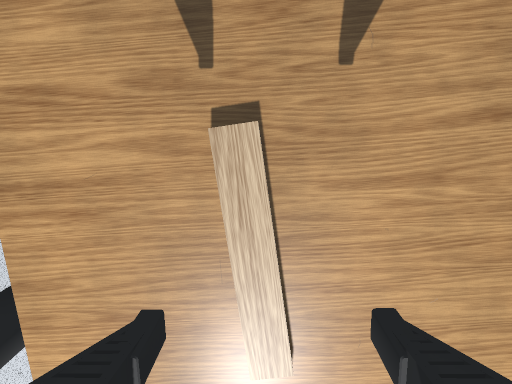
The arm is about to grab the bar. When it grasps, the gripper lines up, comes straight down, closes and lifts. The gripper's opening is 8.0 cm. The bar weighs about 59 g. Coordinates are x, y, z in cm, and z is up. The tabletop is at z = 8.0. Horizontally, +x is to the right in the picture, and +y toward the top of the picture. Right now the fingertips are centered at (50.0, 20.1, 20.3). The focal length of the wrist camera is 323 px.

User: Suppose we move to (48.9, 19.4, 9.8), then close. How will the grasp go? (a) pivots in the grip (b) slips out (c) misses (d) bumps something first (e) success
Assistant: c

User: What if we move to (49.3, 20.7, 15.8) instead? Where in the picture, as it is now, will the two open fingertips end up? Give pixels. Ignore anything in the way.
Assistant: (177, 263) and (330, 262)

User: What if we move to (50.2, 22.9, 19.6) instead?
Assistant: (172, 250) and (375, 248)

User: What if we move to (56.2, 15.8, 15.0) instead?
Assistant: (304, 339) and (445, 338)

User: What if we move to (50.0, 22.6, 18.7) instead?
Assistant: (173, 248) and (362, 246)

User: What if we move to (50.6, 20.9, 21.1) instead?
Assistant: (173, 317) and (396, 316)

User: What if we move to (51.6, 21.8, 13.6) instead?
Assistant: (225, 230) and (363, 229)
